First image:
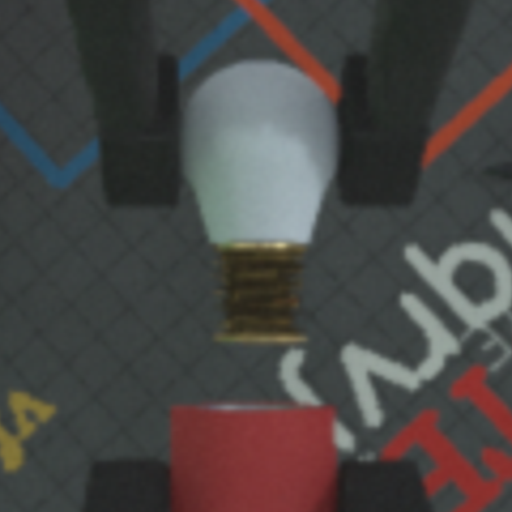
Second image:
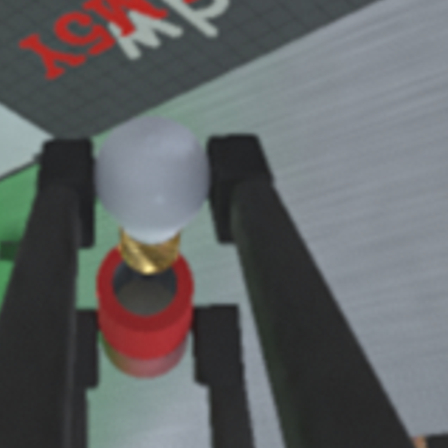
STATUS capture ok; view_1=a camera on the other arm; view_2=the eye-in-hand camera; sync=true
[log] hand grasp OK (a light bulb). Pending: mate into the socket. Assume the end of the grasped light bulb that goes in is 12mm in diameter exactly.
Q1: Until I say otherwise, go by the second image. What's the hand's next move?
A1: Shift the light bulb 1 mm left and 4 mm towards the camera. Then push it straight in.
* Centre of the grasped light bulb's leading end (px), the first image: x=259, y=342
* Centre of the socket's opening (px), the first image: x=252, y=406
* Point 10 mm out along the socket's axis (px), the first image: x=251, y=322
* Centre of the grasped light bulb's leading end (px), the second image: x=149, y=245
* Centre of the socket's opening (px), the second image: x=144, y=282
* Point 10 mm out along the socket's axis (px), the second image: x=145, y=258
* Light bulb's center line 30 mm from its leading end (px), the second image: x=152, y=158
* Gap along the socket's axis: 8 mm
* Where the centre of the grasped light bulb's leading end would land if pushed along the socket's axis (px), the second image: x=149, y=264
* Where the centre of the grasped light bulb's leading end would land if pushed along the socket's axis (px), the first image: x=260, y=405
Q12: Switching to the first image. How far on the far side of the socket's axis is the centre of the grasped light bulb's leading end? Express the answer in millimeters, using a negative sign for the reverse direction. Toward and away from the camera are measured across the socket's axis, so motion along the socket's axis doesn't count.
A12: 4
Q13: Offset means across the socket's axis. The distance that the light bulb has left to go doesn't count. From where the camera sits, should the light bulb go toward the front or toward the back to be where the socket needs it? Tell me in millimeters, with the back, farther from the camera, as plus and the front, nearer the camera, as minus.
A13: -4 mm
